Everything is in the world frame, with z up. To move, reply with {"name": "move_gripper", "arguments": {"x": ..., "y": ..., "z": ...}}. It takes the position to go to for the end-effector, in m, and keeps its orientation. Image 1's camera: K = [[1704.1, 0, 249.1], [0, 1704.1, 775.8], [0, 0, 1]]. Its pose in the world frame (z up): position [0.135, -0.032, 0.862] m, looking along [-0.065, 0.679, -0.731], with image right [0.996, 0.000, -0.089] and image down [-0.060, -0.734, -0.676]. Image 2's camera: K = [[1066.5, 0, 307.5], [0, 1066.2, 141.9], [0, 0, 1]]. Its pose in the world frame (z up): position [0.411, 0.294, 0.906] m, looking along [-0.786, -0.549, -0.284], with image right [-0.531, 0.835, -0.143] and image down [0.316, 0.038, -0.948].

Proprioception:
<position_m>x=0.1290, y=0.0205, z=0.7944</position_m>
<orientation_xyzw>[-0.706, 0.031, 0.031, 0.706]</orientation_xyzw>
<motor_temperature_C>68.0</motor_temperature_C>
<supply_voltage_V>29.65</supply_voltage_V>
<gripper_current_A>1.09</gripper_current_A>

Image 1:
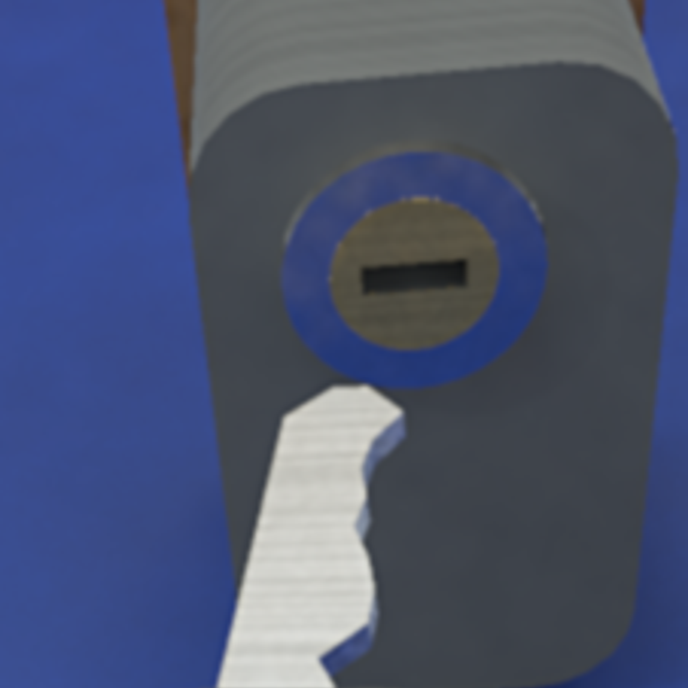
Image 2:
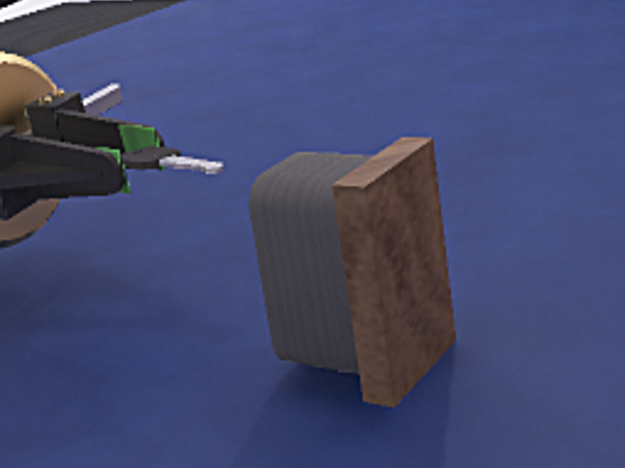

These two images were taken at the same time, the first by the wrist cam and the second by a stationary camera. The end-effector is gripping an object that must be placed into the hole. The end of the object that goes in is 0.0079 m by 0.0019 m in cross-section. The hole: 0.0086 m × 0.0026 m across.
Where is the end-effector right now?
x=0.1290, y=0.0205, z=0.7944

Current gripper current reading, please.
1.09 A

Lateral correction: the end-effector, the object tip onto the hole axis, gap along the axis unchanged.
{"name": "move_gripper", "arguments": {"x": 0.1349, "y": 0.0205, "z": 0.7851}}

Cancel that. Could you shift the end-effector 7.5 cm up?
{"name": "move_gripper", "arguments": {"x": 0.1290, "y": 0.0205, "z": 0.8694}}
